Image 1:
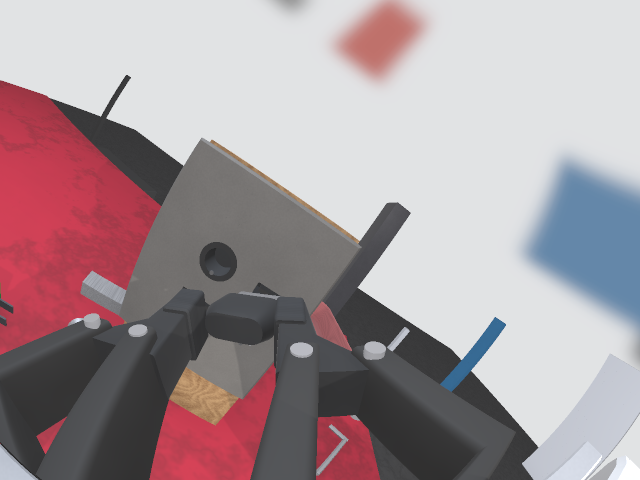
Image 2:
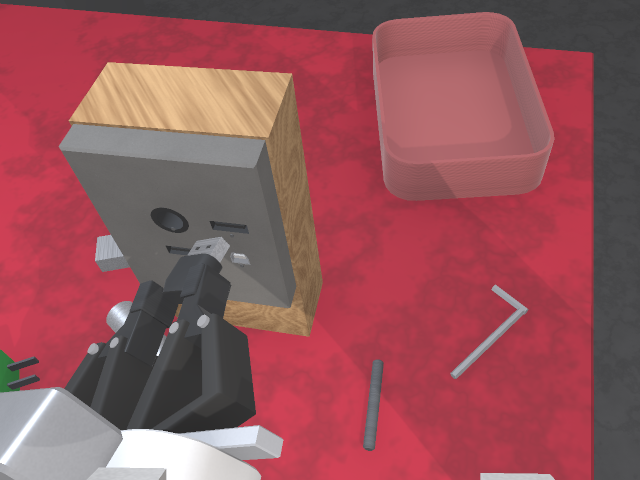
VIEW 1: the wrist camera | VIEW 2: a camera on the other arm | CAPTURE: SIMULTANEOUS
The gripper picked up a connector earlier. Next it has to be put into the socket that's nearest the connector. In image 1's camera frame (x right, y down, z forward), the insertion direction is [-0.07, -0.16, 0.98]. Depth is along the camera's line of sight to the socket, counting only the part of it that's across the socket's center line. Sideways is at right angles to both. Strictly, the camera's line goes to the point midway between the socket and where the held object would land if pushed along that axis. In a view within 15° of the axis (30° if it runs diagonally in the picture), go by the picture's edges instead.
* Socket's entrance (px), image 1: (271,298)
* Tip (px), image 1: (260,300)
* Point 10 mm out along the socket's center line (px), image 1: (269,307)
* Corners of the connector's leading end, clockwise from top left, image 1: (241,290), (281,296), (281,310), (241,305)
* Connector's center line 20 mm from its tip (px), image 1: (243,317)
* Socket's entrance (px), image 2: (229,227)
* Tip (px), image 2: (213,243)
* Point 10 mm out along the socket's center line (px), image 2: (222,244)
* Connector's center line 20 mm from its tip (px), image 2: (191,278)
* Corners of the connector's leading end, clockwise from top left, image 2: (196,240), (221,236), (230,245), (205,249)
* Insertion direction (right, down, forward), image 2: [0.20, -0.79, 0.58]
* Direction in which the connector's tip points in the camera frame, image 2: [0.37, -0.75, 0.55]
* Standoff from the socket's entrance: 10.1 mm
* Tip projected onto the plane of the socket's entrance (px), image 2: (220,225)
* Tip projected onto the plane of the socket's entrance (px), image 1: (264,292)
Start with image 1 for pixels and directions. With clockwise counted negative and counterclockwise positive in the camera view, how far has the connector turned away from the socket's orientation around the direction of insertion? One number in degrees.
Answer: +31°
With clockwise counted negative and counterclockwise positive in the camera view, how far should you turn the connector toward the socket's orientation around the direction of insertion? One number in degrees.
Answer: -31°
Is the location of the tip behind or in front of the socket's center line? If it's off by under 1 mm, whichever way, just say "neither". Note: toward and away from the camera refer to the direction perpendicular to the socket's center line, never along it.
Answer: In front
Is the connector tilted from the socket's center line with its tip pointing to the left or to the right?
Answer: Right
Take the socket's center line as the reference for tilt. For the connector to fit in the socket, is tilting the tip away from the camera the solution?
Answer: No
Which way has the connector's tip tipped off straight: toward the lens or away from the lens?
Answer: Away from the lens, by 3°.
